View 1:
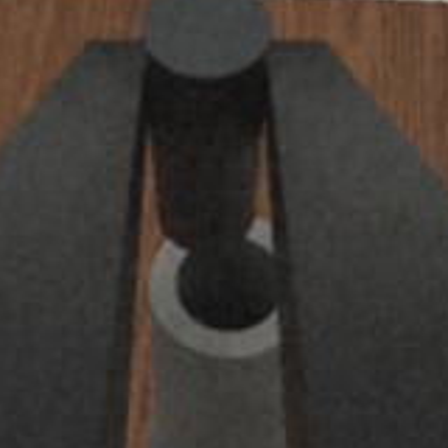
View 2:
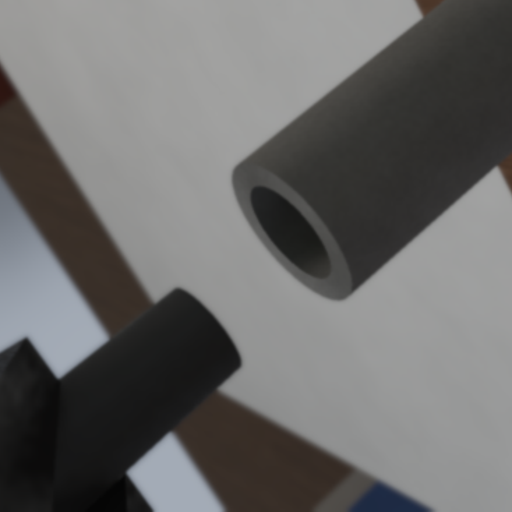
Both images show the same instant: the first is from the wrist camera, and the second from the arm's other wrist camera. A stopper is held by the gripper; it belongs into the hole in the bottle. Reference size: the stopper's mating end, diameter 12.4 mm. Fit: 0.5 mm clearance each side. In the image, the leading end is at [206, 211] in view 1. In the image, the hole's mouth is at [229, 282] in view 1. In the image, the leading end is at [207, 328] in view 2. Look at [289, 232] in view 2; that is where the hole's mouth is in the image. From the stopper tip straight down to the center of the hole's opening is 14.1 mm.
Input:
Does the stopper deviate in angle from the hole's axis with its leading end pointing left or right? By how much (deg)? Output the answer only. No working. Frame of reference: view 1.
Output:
0°
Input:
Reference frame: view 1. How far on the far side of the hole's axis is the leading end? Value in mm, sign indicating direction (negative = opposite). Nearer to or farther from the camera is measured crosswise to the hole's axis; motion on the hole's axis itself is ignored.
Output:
1
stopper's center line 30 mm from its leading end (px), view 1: [206, 48]
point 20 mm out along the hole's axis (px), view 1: [231, 190]
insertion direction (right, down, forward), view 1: [0.00, 0.69, 0.72]
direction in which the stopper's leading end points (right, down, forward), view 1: [0.00, 0.69, 0.72]
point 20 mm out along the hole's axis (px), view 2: [157, 343]
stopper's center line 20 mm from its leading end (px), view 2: [67, 446]
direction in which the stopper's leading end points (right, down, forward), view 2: [0.73, -0.58, 0.35]
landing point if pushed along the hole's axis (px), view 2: [297, 251]
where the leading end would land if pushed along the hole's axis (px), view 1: [206, 274]
